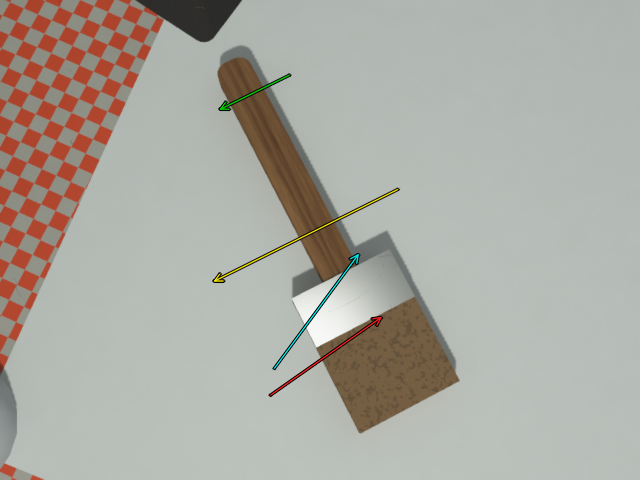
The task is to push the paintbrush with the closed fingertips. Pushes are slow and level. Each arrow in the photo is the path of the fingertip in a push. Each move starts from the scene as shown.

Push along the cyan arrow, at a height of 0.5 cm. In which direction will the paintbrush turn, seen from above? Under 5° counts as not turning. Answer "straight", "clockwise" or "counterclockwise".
counterclockwise

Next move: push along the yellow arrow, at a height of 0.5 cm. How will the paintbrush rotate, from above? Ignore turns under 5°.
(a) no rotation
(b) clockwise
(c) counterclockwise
c
